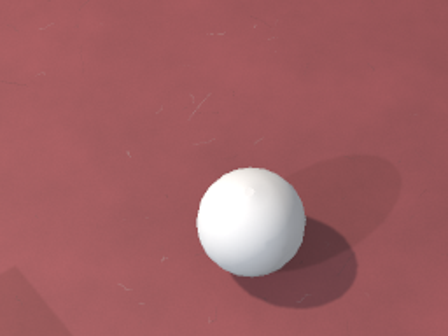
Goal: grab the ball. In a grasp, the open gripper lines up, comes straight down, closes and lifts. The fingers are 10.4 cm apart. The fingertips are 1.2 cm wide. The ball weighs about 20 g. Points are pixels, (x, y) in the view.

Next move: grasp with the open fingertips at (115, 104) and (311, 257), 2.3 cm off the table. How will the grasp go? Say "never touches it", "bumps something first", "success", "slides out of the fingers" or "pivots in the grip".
success
